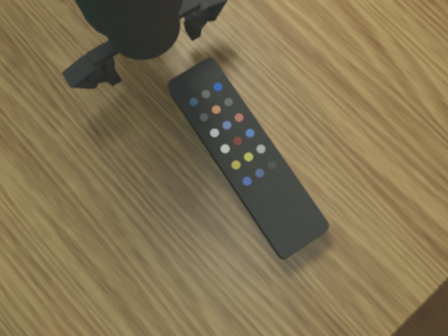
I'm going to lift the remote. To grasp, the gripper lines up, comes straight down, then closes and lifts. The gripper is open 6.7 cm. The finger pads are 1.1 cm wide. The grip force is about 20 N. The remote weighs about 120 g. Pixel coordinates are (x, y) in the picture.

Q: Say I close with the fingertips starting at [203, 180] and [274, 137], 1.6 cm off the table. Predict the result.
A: It's held firmly, and lifts cleanly.
